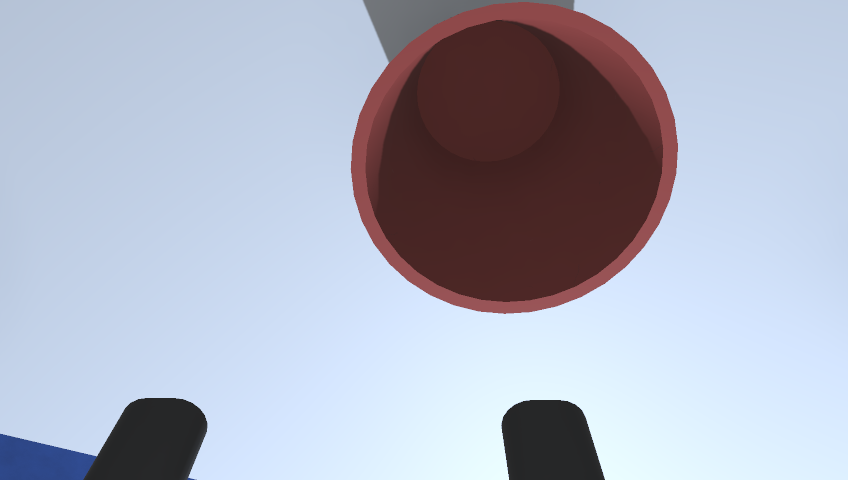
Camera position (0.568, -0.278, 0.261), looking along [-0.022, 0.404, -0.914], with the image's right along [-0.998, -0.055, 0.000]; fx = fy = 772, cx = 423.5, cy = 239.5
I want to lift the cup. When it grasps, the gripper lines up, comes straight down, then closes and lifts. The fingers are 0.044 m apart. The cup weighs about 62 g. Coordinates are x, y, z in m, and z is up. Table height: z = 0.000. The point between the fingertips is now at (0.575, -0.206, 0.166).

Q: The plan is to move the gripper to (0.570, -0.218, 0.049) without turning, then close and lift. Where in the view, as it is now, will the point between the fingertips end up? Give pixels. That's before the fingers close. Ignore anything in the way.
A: (407, 128)

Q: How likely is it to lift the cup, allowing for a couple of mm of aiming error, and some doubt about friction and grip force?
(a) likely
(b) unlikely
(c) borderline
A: a
